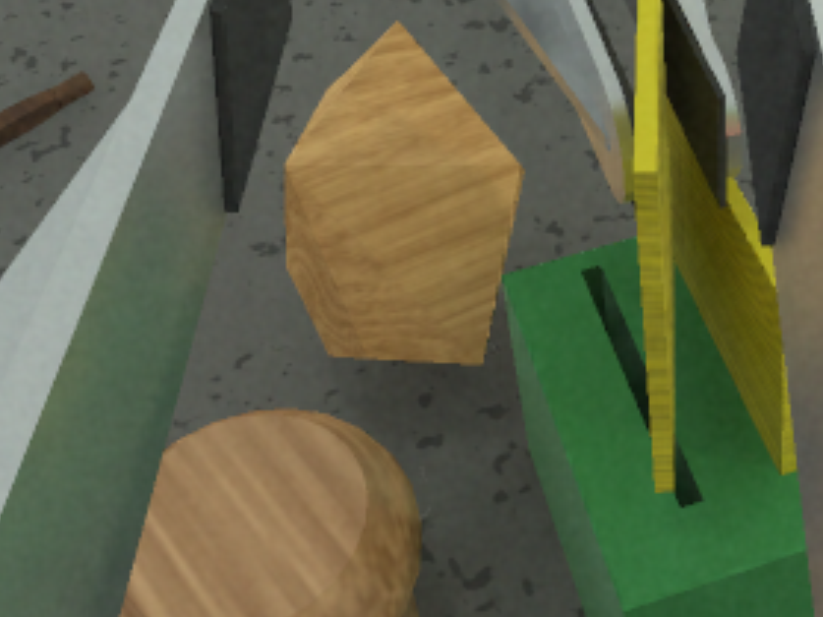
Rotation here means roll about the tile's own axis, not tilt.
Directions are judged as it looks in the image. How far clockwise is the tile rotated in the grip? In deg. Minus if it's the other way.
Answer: 17
